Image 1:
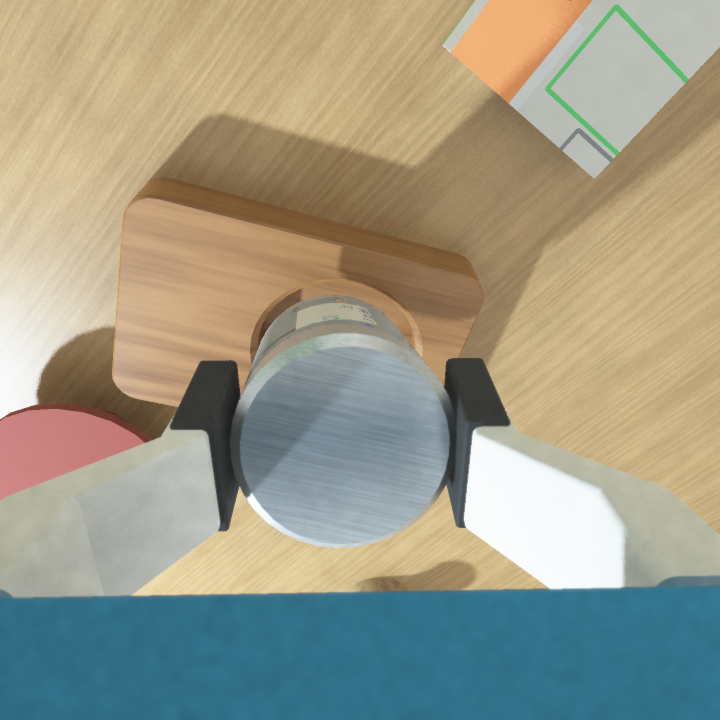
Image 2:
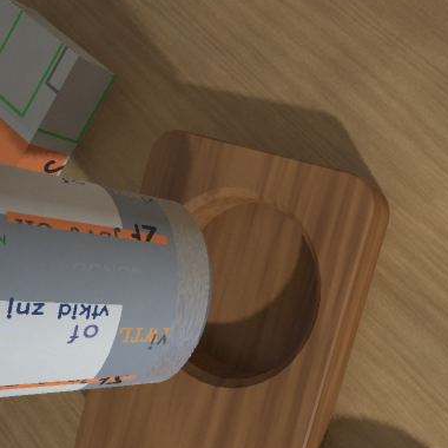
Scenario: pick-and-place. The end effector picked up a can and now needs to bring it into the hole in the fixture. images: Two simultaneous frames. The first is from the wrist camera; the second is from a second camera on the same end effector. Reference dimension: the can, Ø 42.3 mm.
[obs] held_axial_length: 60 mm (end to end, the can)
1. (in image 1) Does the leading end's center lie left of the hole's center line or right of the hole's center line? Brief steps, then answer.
Leading end at (332, 368), hole at (336, 356)
Gap along the axis ≈ 16.2 mm
Pushed straight in, it lands at (333, 338)
Its miss has a component of 3.8 px left
Scale that way ≈ 3.28 px/mm
Offset = 3.8 / 3.28 = 1.2 mm
Answer: left
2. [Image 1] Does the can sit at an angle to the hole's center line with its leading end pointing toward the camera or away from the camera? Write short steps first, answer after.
If it were straight, the can would be seen about 35° from end-on
It's seen about 14° from end-on
Its tail end leans 35 - 14 = 21° toward the camera, so its leading end points away from the camera
Answer: away
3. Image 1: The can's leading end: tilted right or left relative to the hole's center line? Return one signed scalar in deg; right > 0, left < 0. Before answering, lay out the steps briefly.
Leading end at (332, 368)
50 mm back along its center line: (343, 430)
If it were straight, that would be at (329, 505)
The difference has a component of 12.0 px right
At about 4.9 px/mm, that's 12.0 / 4.9 = 2.4 mm
Its tail end leans asin(2.4 / 50) = 3° that way, so its leading end points left
Answer: -3
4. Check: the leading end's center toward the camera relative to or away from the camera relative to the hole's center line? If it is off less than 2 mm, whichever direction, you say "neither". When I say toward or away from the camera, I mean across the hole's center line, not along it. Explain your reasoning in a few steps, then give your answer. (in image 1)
Image 1: leading end at (332, 368), hole at (336, 356)
Image 2: leading end at (164, 290), hole at (228, 287)
Let g be the gap along the axis, d the offset away from image 1's camera, and s the offset to the right in image 1
s ≈ -1.2 mm
In image 1 it looks 3.5 mm out along the axis: 0.56 g + 0.83 d = 3.5
In image 2 it looks 14.5 mm out along the axis: 0.55 g - 0.83 d - 0.05 s = 14.5
Solving: g = 16.2 mm, d = -6.7 mm
Answer: toward
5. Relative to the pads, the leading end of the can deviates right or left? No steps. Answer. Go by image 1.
left
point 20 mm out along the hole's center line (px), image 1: (336, 396)
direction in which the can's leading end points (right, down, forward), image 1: [-0.09, -0.22, 0.97]
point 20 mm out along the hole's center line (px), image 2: (176, 287)
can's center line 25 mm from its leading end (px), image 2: (42, 283)
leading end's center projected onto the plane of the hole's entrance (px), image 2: (206, 290)
